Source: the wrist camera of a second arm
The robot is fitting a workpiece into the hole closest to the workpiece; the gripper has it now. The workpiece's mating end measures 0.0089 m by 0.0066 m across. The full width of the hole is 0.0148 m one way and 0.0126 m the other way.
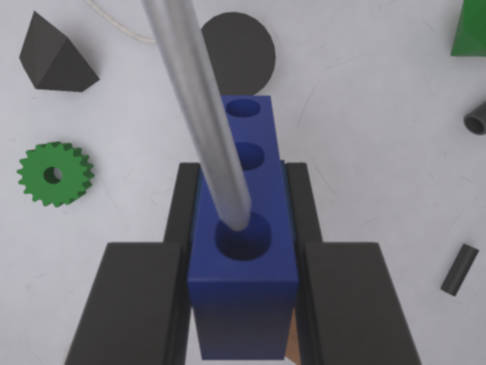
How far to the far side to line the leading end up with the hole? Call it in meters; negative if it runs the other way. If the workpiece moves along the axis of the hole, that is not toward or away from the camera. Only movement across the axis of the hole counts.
-0.002
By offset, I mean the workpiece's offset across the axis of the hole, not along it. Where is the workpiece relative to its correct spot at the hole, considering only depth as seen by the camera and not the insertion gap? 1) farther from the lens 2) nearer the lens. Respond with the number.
1
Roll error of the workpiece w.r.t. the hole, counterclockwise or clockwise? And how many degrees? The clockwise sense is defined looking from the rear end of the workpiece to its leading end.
Clockwise, 11.9°
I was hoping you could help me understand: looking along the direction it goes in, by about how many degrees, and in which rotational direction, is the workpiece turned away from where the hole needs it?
11.9° clockwise
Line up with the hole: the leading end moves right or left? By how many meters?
Right, 0.001 m
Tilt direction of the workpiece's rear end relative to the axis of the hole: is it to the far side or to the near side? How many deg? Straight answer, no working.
Far side, 8.2°
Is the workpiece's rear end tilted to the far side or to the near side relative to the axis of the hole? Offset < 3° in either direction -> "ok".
Far side
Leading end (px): (240, 222)
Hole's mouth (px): (243, 233)
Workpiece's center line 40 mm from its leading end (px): (178, 35)
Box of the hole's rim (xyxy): [214, 210, 271, 261]
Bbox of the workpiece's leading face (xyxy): [230, 215, 249, 230]
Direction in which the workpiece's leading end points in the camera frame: [0.25, 0.83, 0.50]
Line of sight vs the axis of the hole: 41.9°
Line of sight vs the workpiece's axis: 53.4°
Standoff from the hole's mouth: 0.002 m
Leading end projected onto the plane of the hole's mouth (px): (240, 227)
